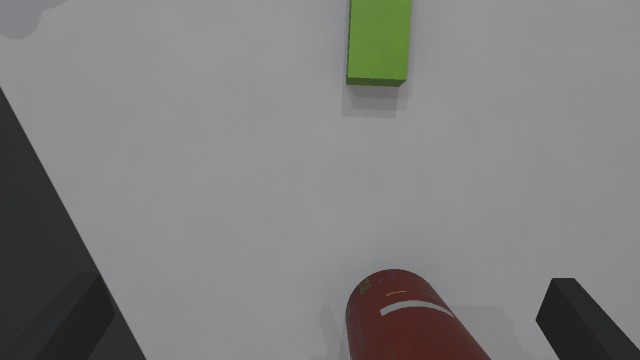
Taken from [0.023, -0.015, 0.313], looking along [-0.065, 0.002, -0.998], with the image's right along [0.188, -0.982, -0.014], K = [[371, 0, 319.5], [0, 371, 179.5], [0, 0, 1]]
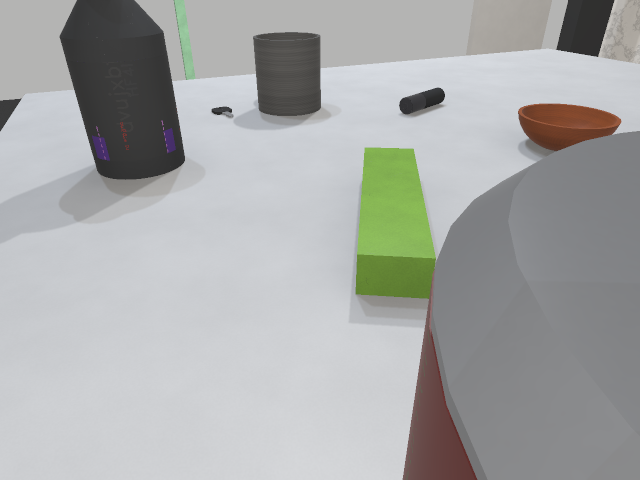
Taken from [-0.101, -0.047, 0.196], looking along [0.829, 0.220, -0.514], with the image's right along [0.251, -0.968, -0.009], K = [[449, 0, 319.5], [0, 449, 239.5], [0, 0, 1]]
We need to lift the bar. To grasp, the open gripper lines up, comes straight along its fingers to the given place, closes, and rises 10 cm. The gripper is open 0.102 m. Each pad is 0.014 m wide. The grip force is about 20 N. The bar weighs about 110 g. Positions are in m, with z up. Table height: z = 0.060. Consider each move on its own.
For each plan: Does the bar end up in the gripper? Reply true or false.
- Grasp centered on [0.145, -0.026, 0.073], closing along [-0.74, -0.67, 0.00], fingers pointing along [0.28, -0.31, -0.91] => false
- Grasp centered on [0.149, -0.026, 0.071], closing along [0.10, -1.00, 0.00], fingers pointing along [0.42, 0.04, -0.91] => true
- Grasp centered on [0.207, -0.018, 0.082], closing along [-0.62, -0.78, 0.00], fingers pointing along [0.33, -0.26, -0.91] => false
